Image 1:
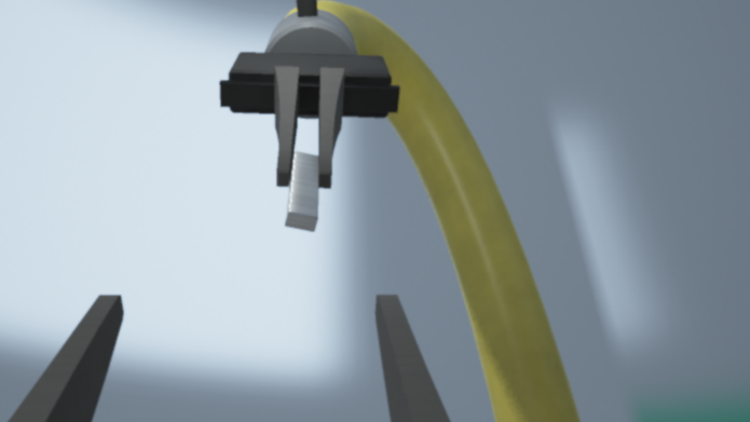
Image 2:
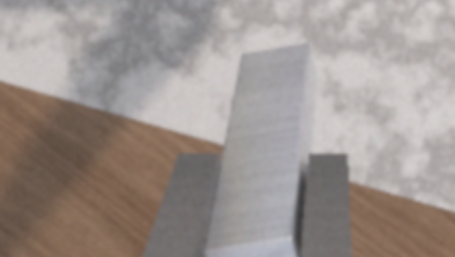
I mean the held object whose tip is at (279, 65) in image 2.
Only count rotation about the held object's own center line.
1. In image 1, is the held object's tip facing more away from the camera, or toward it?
toward
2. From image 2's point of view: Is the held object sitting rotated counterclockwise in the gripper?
yes
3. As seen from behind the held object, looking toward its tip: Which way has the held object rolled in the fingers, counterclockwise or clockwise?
counterclockwise
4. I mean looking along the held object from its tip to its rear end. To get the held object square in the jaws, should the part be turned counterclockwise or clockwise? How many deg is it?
11° counterclockwise
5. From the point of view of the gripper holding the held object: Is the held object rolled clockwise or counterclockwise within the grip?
counterclockwise
